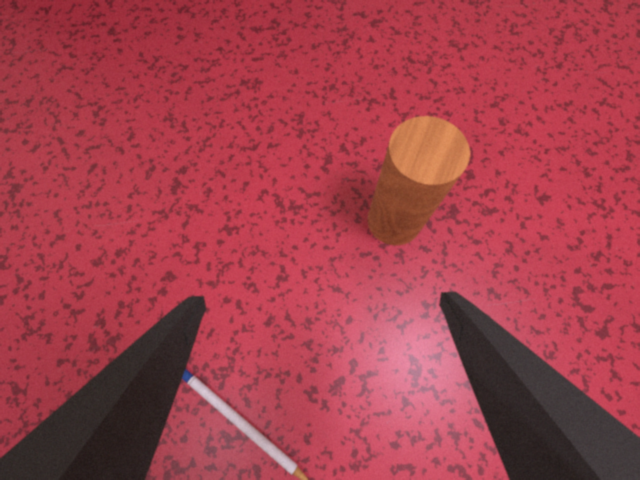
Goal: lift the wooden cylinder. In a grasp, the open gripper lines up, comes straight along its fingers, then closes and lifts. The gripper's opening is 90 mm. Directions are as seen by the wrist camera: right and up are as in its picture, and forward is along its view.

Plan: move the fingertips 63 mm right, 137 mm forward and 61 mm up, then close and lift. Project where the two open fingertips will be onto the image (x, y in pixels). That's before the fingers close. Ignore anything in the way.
(344, 192) and (459, 190)

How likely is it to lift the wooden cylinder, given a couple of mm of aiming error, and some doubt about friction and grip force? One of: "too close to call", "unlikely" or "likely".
likely
